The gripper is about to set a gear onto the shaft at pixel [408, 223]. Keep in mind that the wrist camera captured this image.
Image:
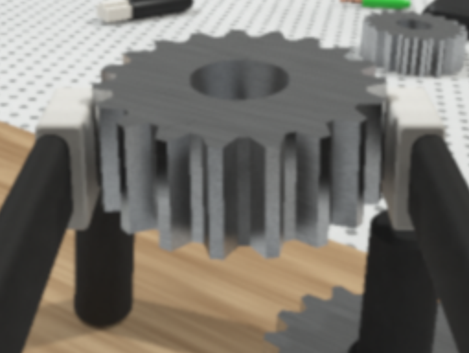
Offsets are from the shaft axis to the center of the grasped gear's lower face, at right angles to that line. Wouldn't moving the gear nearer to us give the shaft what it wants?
No

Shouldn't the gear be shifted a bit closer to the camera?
No

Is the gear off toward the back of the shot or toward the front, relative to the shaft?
Toward the front

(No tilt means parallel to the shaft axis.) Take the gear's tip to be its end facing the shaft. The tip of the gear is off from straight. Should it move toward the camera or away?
toward

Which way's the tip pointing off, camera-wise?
Away from the camera.

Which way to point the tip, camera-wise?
Toward the camera.

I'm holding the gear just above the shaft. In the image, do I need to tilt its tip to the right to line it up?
No

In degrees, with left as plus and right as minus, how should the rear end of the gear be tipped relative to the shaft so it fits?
-3°

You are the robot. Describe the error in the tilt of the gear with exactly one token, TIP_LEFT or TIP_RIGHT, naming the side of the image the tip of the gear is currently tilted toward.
TIP_RIGHT

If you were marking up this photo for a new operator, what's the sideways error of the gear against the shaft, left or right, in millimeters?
Left, 31 mm

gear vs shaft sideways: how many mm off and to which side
31 mm, left

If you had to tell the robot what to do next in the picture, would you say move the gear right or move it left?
I'd say move it right.
